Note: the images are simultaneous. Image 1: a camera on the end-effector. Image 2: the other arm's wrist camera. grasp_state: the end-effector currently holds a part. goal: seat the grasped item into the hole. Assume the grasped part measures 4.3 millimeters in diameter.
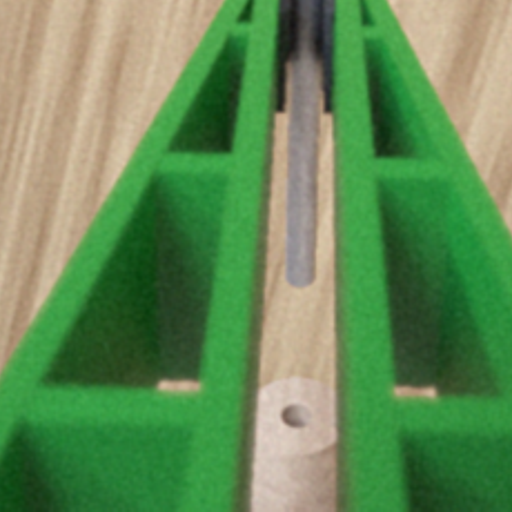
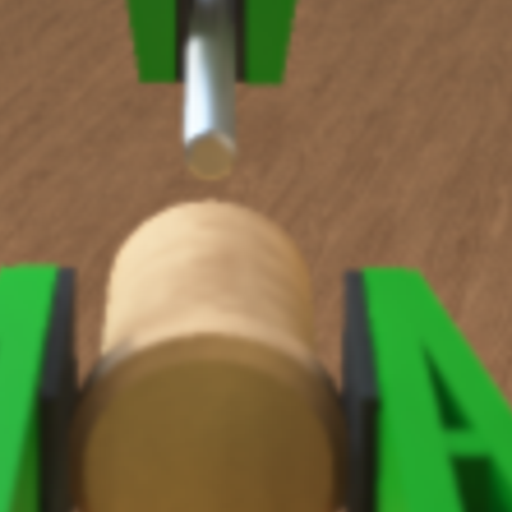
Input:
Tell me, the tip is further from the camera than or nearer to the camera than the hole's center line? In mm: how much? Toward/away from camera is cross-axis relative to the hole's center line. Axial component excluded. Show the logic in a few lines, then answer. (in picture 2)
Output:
Picture 2: tip at (210, 157), hole at (210, 295)
Picture 1: tip at (300, 280), hole at (297, 414)
Let g be the gap along the axis, d the offset away from picture 2's camera, and s the offset to the right in picture 2
s ≈ -0.1 mm
In picture 2 it looks 10.9 mm out along the axis: 0.41 g - 0.91 d = 10.9
In picture 1 it looks 16.5 mm out along the axis: 0.7 g + 0.71 d = 16.5
Solving: g = 24.5 mm, d = -0.9 mm
Answer: nearer, 0.9 mm
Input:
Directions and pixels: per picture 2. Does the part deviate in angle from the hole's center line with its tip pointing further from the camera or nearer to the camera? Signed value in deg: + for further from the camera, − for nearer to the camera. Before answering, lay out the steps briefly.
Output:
Tip at (210, 157)
30 mm back along its center line: (211, 42)
If it were straight, that would be at (211, 39)
The difference has a component of 2.7 px further from the camera
At about 10.36 px/mm, that's 2.7 / 10.36 = 0.3 mm
Its tail end leans asin(0.3 / 30) = 1° that way, so its tip points nearer to the camera
Answer: -1
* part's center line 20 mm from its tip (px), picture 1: (303, 154)
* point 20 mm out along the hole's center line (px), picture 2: (210, 188)
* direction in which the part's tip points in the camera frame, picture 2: [0.02, 0.28, -0.96]
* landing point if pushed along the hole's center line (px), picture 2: (209, 283)
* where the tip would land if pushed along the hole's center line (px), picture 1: (296, 419)
